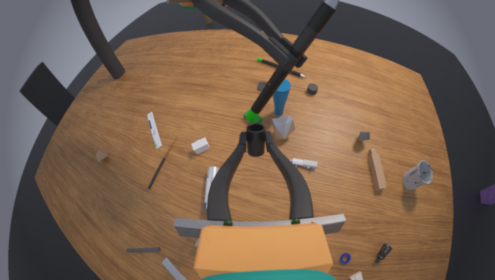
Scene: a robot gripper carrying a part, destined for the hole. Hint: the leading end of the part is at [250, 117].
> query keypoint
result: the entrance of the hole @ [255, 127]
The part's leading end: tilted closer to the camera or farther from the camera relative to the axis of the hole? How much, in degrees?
26° farther
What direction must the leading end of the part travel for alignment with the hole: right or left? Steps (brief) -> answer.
Leading end at [250, 117], hole at [255, 127]
Gap along the axis ≈ 9.6 mm
Pushed straight in, it lands at [250, 126]
Its miss has a component of 5.4 px left
Scale that way ≈ 0.99 px/mm
Offset = 5.4 / 0.99 = 5.5 mm
=> Right
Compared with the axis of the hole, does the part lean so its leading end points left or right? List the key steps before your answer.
Leading end at [250, 117]
50 mm back along its center line: [274, 83]
If it were straight, that would be at [248, 67]
The difference has a component of 24.3 px right
At about 1.19 px/mm, that's 24.3 / 1.19 = 20.4 mm
Its tail end leans asin(20.4 / 50) = 24° that way, so its leading end points left
=> Left
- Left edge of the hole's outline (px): [248, 127]
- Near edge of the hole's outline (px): [255, 131]
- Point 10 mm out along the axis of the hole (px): [255, 118]
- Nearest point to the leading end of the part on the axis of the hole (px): [255, 118]
